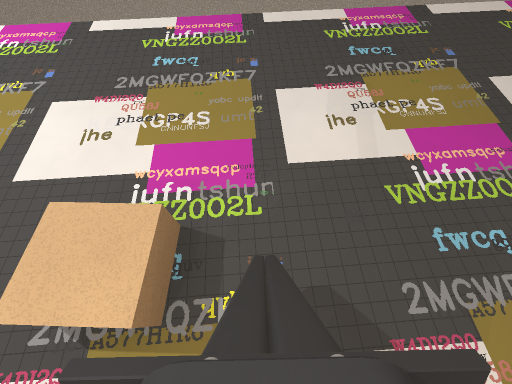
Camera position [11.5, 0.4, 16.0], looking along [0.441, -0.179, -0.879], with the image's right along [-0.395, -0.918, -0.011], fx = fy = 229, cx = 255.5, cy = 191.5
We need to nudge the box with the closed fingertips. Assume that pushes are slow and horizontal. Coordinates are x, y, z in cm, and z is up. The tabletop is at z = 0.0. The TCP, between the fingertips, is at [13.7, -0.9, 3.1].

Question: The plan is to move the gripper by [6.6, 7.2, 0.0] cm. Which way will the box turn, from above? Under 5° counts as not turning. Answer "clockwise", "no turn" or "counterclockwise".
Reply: counterclockwise
